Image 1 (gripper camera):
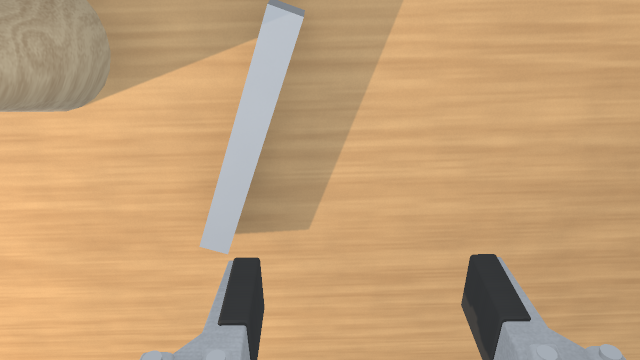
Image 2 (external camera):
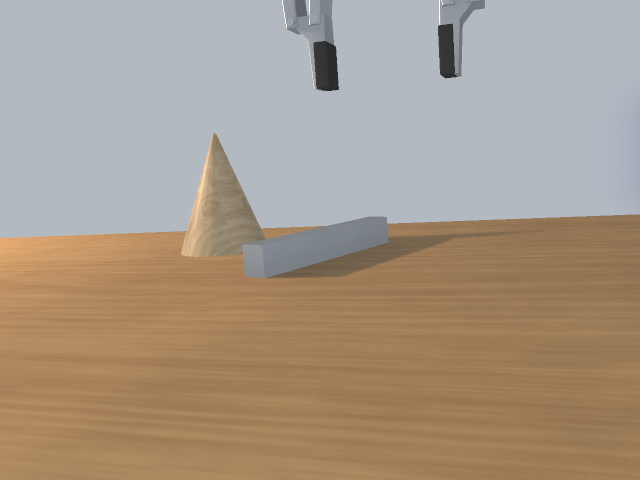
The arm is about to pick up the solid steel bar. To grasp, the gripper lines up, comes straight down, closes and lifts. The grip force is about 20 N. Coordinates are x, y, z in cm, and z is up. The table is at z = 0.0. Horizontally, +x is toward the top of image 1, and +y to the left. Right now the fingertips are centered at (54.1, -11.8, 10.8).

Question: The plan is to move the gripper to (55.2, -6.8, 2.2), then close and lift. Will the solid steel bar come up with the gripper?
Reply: No

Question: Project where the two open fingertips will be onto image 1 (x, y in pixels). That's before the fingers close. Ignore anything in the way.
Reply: (174, 145) and (312, 143)

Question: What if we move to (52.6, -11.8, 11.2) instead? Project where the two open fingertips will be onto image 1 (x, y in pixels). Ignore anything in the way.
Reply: (264, 328) and (461, 325)

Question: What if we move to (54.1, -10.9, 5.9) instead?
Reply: (254, 204) and (411, 202)

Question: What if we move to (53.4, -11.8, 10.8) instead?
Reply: (263, 300) and (461, 297)

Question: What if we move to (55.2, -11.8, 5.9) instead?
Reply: (273, 182) and (434, 180)

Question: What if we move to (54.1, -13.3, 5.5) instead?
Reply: (309, 199) and (464, 197)

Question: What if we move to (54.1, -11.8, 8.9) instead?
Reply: (267, 249) and (450, 246)

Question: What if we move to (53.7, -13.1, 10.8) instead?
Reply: (301, 294) and (500, 291)
